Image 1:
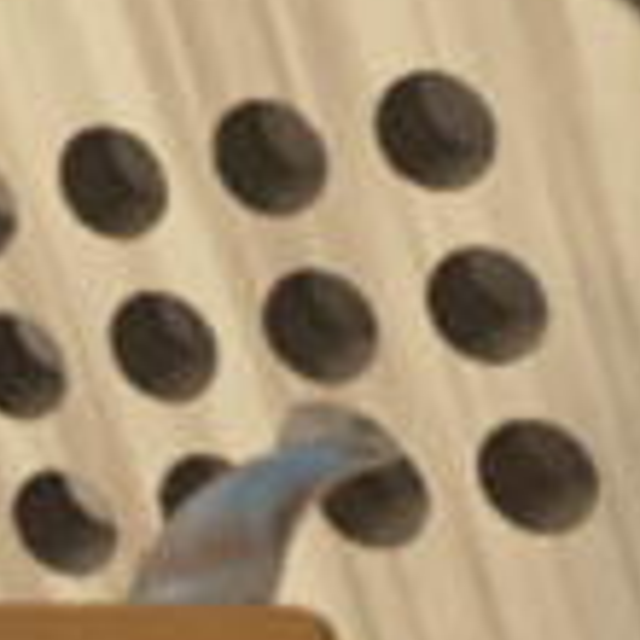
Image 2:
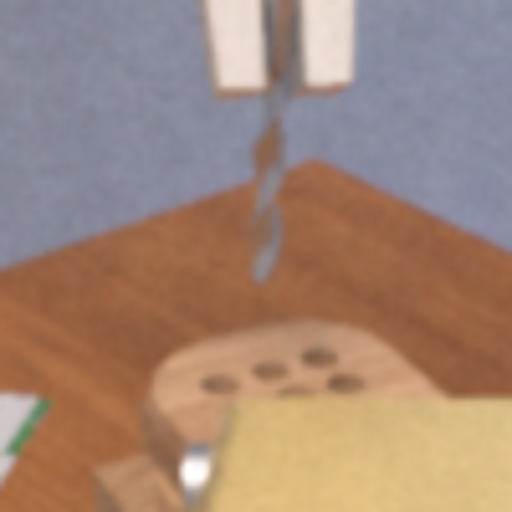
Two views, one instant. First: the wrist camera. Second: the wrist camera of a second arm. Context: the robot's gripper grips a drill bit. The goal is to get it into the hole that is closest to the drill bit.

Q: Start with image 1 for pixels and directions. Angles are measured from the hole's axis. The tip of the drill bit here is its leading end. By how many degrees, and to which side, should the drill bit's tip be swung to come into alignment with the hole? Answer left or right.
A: 3 degrees, left

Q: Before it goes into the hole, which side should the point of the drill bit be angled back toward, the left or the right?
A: It should be angled back toward the left.

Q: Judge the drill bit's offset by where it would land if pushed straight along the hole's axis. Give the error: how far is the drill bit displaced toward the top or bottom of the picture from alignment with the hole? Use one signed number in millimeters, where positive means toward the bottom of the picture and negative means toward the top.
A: -1.6 mm

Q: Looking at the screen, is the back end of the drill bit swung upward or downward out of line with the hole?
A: downward
